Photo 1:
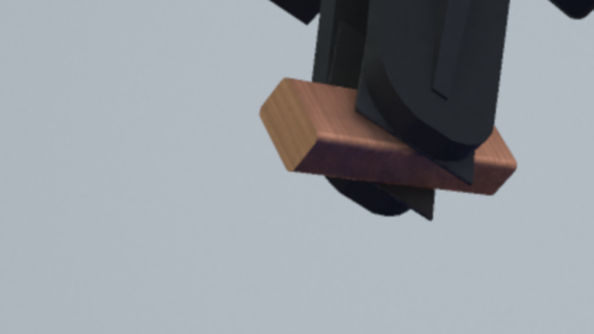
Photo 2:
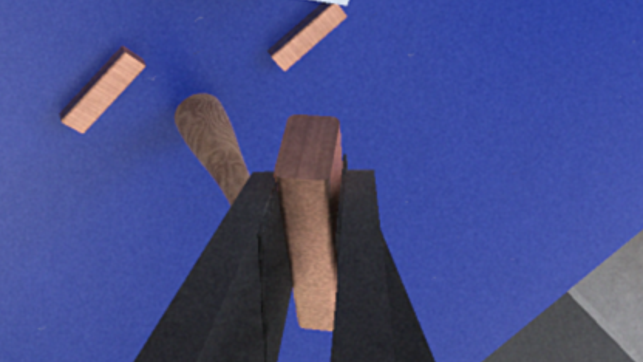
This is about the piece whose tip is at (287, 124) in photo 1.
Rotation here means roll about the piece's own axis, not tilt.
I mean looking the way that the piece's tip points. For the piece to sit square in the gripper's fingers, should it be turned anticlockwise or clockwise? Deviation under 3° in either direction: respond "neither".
Anticlockwise

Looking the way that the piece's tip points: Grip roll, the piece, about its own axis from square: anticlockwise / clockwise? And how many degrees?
7° clockwise
